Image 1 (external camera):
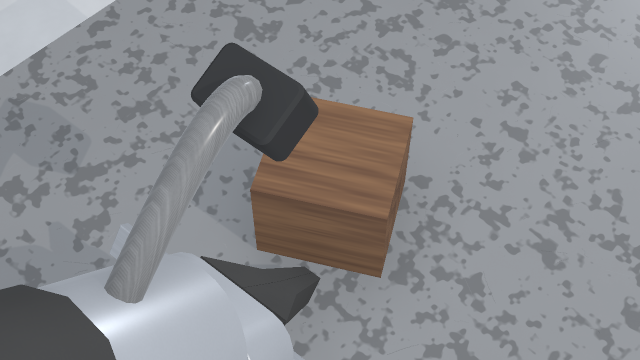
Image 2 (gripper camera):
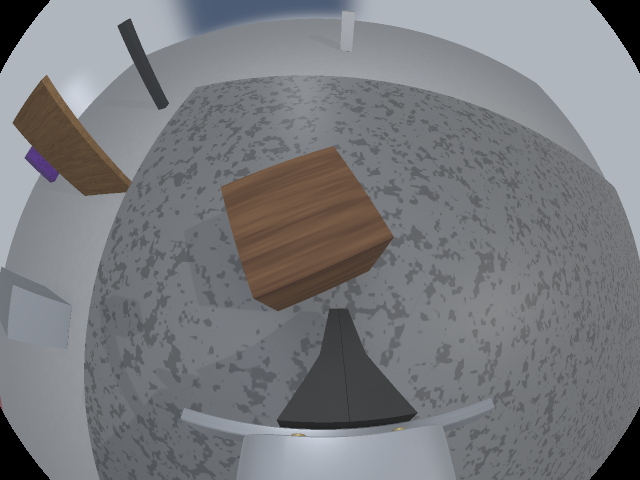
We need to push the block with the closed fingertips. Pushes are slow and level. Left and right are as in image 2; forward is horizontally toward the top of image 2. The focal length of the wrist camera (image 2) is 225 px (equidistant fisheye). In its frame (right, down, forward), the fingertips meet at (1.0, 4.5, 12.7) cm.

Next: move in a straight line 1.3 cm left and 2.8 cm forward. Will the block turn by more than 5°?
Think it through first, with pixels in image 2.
The push goes from (337, 316) to (316, 270).
In image 2, it goes mostly up.
The center of mass is at (303, 233). Projected to the push's height, it's at (305, 244).
The push's line passes through the center of mass.
Pushing up, through the center of mass, slides it with almost no turn.
Answer: No
